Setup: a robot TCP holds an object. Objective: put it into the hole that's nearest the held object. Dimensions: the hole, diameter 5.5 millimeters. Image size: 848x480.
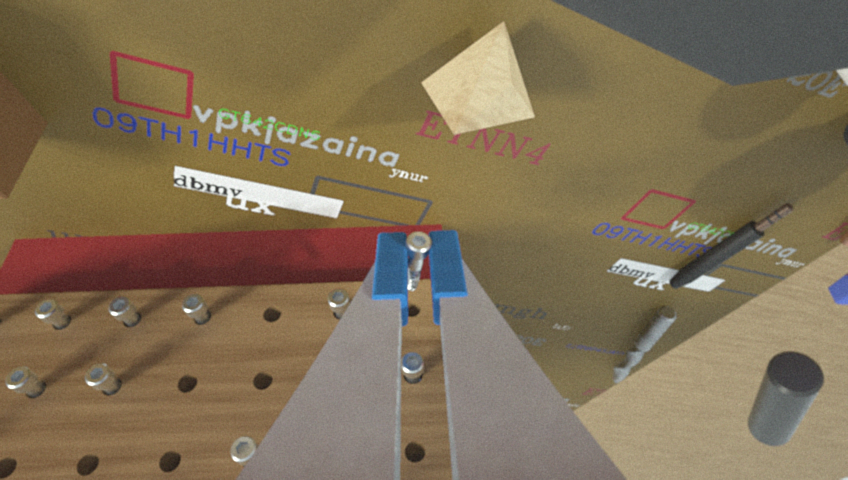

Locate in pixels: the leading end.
(410, 284)

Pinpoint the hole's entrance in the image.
(411, 309)

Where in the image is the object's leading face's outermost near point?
(410, 291)

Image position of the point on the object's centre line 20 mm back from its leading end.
(419, 241)

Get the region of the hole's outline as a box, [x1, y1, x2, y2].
[402, 301, 420, 317]

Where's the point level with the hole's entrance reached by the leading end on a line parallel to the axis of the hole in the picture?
(412, 316)

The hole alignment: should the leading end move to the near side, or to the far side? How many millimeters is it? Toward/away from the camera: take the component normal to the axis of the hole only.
far side, 3 mm

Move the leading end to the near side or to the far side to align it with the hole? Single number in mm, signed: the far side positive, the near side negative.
3

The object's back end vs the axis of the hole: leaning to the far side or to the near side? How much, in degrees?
0°

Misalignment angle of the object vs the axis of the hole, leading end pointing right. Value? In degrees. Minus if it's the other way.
-8
